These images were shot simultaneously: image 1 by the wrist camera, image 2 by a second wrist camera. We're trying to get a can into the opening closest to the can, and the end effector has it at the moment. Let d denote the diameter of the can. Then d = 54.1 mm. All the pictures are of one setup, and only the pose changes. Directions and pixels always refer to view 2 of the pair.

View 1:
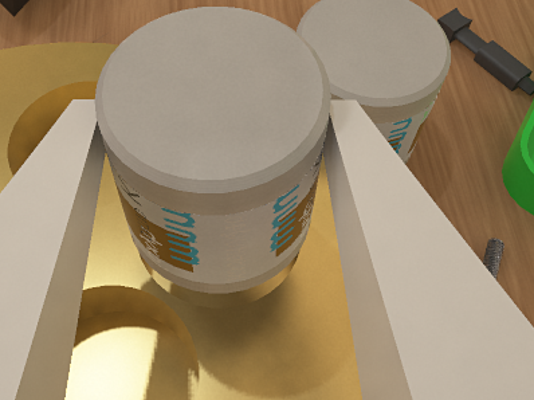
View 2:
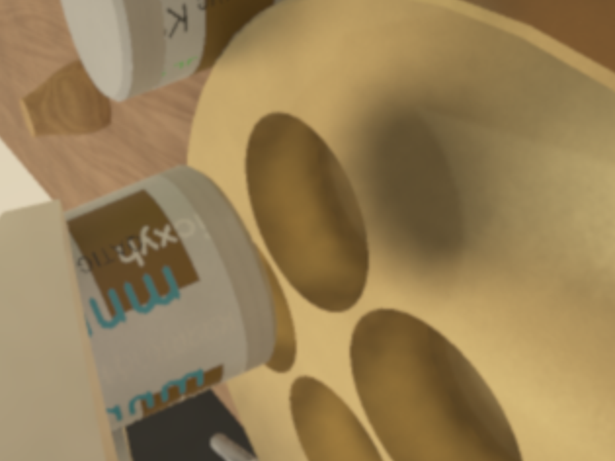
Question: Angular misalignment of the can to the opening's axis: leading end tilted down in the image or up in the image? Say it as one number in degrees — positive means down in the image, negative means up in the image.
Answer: -1
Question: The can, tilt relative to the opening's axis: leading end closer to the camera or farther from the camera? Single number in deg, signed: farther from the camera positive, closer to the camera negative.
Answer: -2
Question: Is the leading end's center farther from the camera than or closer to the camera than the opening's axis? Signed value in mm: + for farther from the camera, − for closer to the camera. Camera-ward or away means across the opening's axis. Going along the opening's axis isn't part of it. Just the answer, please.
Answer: -5.6
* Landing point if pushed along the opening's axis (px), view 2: (315, 226)

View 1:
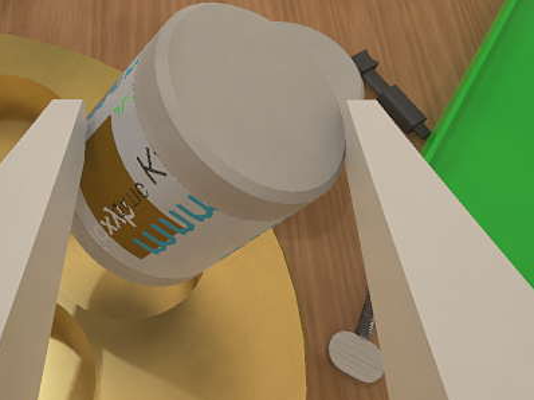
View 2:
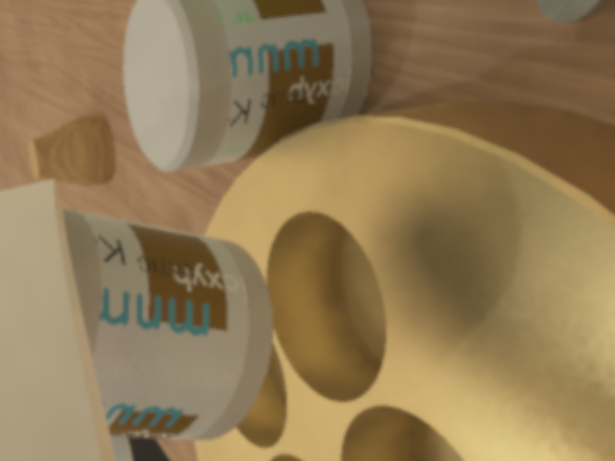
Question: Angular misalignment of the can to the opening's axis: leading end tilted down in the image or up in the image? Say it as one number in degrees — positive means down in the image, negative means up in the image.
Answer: 17
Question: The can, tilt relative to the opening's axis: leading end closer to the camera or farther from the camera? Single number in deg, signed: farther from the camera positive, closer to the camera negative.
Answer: 13
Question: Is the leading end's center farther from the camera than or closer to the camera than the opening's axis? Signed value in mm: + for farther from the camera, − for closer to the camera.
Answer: -3.7
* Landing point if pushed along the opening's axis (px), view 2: (327, 313)

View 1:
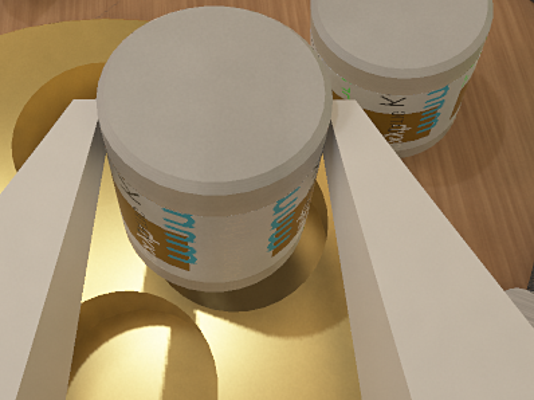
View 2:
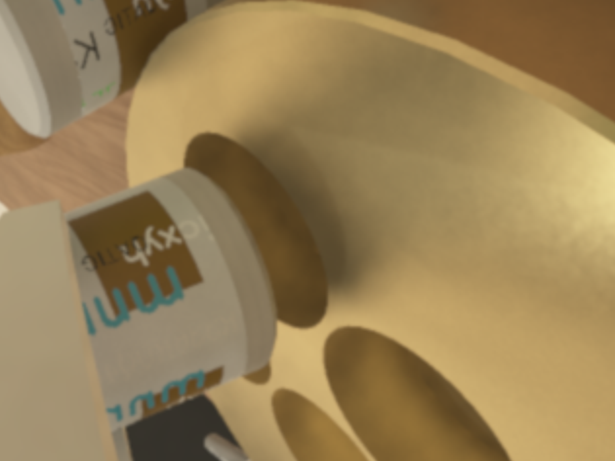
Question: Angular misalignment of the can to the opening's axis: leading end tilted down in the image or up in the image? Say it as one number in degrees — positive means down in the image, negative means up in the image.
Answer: 9
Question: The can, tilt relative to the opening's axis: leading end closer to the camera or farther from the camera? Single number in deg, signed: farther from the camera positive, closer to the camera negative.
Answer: 0
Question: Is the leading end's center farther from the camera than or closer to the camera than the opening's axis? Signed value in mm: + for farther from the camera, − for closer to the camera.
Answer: 4.6
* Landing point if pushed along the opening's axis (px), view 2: (250, 250)

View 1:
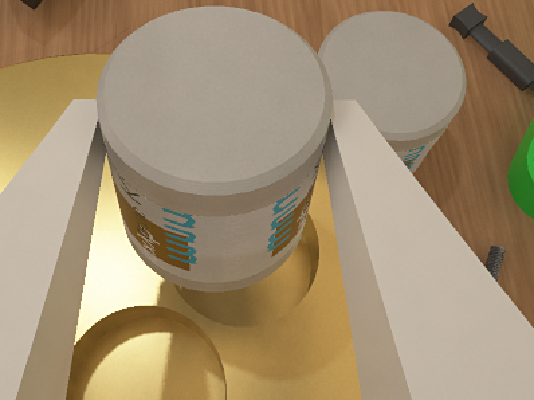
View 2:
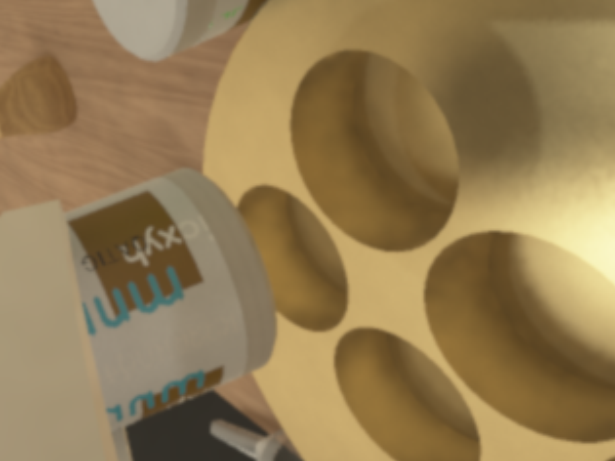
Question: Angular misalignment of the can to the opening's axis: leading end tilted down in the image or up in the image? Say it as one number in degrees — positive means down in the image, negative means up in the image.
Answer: 6
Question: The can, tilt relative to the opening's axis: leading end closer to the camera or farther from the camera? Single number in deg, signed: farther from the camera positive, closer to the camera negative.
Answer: -7
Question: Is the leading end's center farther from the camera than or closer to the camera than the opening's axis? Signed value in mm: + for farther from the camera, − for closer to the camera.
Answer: 5.6
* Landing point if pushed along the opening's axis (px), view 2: (365, 190)

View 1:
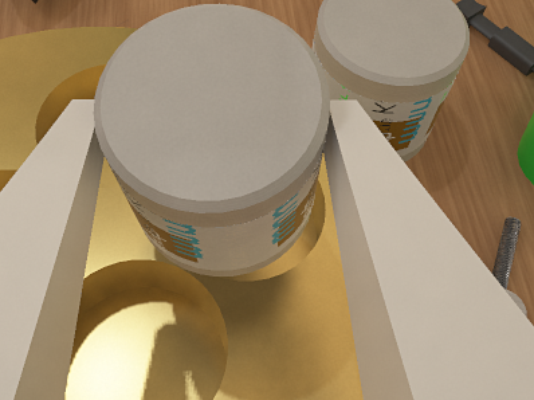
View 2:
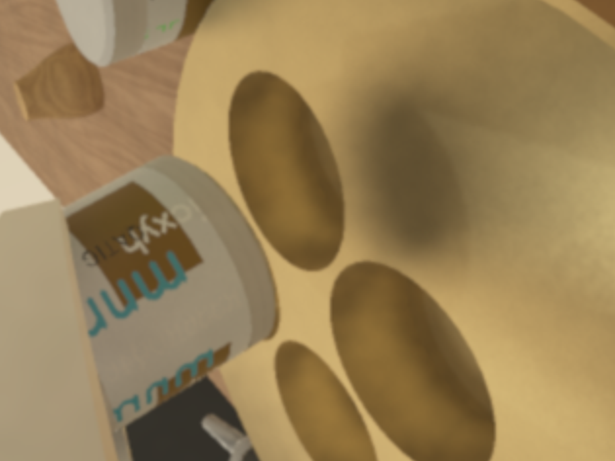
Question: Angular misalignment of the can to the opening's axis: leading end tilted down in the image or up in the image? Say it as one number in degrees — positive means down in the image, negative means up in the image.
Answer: -8
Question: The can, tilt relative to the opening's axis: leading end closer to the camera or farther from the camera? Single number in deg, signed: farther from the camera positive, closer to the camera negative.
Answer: 5
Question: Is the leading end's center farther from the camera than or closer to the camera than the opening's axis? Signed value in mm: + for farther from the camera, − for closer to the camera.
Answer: -3.9
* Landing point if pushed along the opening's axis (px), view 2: (301, 211)

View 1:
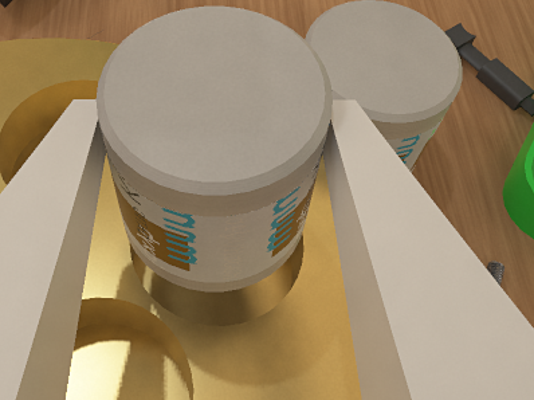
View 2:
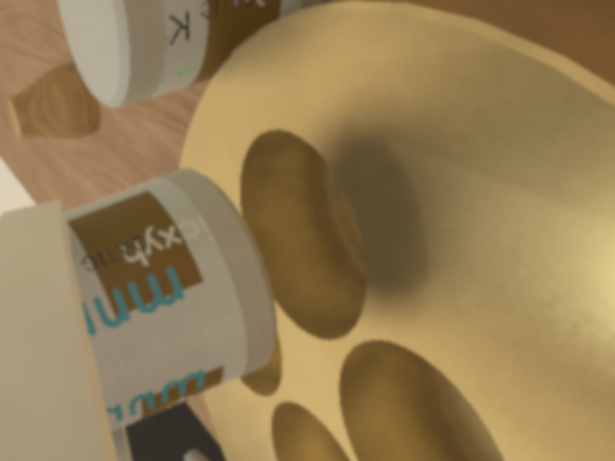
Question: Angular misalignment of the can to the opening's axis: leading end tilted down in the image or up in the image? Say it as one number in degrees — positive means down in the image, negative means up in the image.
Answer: -3
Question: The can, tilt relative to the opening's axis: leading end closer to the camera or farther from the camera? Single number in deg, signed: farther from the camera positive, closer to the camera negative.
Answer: -2
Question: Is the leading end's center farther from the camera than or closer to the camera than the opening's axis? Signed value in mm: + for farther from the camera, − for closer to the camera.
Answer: 2.3
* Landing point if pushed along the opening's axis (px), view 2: (292, 242)
